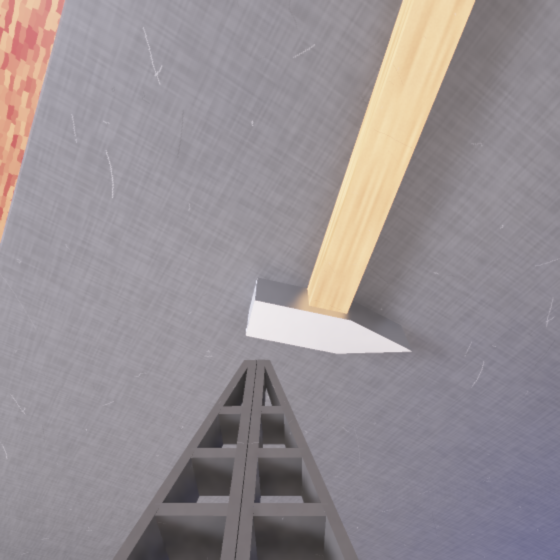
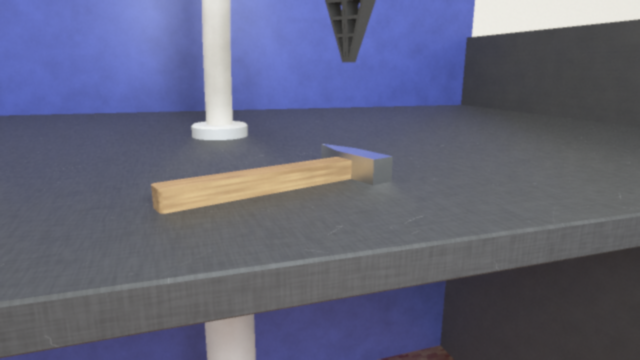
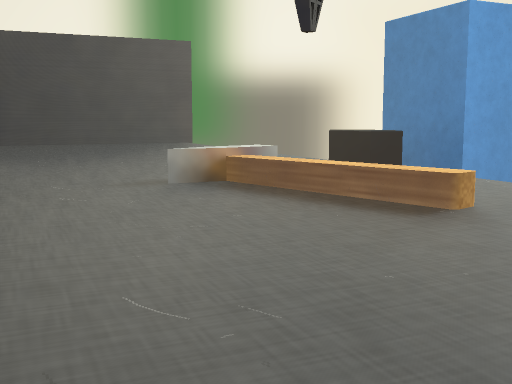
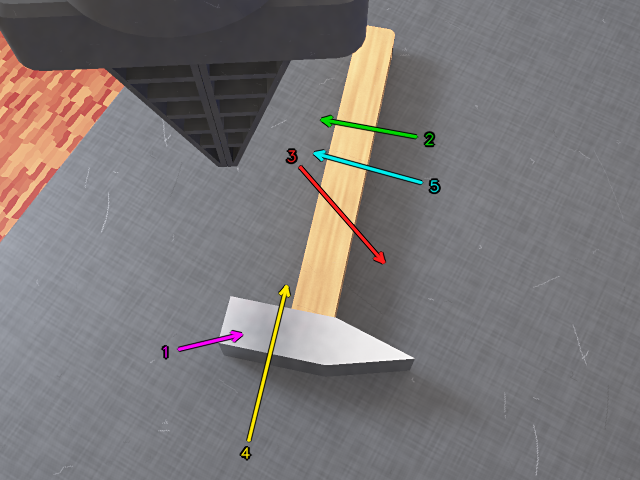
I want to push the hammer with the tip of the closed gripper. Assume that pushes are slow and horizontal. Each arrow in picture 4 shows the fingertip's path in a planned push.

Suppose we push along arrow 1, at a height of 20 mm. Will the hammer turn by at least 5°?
No
